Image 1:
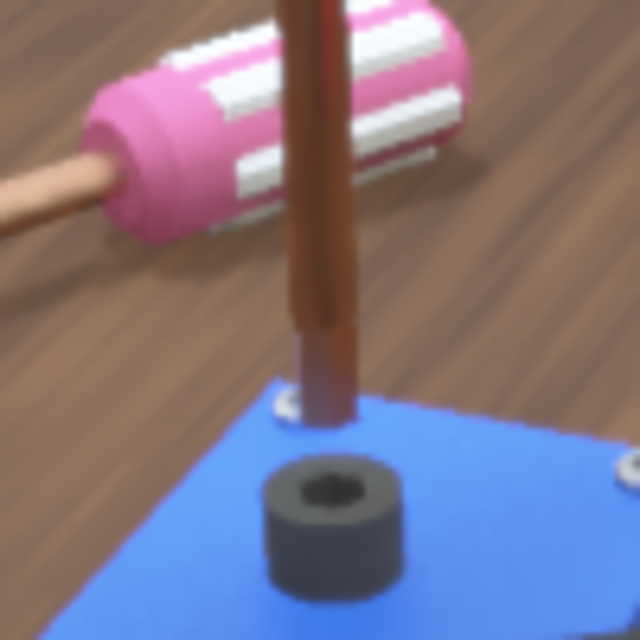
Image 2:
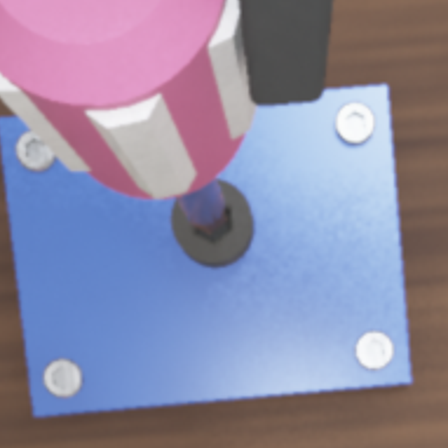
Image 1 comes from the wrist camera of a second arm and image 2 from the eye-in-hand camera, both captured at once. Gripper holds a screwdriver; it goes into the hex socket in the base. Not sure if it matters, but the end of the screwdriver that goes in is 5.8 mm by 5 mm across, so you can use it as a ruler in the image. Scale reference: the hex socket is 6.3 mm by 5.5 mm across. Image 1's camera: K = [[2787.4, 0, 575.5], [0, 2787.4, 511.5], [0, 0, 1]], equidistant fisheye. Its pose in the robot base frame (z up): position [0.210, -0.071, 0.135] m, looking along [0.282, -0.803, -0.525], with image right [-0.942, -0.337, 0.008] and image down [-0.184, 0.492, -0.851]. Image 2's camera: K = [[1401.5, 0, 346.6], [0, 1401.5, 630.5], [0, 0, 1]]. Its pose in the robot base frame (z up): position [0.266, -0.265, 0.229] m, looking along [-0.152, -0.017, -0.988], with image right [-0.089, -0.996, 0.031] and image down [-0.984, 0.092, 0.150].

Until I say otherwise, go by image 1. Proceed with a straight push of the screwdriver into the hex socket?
Yes. It's lined up and straight, so guide it straight in.

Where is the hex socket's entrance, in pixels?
(332, 487)

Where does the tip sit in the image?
(328, 418)

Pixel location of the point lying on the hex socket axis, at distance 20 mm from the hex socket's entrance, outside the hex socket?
(323, 277)

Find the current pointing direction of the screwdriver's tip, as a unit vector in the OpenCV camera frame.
[-0.01, 0.85, 0.53]

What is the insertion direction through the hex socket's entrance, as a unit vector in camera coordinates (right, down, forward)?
[-0.01, 0.85, 0.53]

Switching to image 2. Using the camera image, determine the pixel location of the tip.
(208, 213)

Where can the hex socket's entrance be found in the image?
(211, 220)

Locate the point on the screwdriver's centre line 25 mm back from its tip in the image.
(194, 185)

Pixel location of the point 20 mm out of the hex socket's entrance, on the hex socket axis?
(202, 199)

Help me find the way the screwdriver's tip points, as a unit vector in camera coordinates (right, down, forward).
[-0.03, -0.15, 0.99]

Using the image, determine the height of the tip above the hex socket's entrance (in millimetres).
6.8 mm

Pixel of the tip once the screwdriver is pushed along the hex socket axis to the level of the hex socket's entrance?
(211, 220)

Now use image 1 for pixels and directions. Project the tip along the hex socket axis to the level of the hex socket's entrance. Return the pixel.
(331, 488)

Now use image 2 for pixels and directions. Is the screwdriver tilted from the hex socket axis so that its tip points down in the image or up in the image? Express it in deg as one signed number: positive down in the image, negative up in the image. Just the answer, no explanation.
0
